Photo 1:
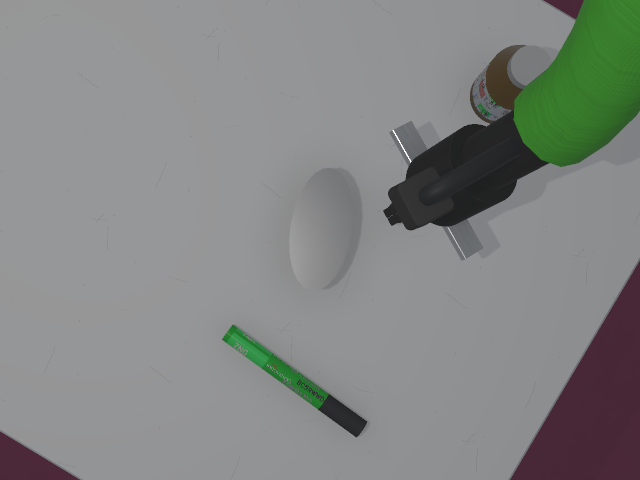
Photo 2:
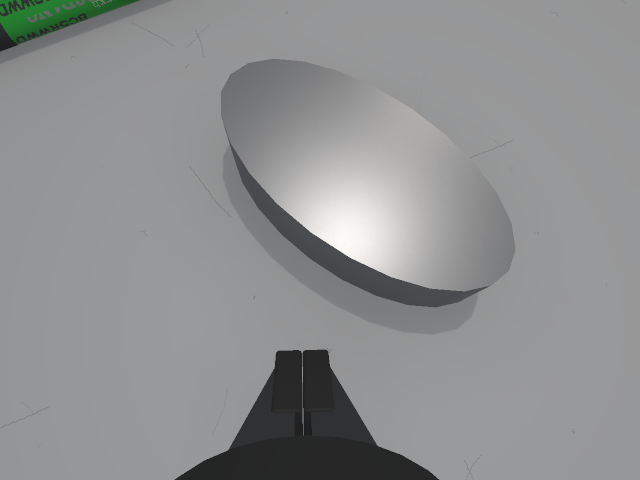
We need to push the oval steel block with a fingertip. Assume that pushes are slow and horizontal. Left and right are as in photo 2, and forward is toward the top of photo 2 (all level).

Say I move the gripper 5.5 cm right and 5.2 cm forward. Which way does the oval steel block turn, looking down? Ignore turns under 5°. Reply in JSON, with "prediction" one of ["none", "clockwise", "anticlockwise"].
{"prediction": "anticlockwise"}

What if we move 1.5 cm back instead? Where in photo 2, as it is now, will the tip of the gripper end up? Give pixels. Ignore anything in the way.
(302, 435)
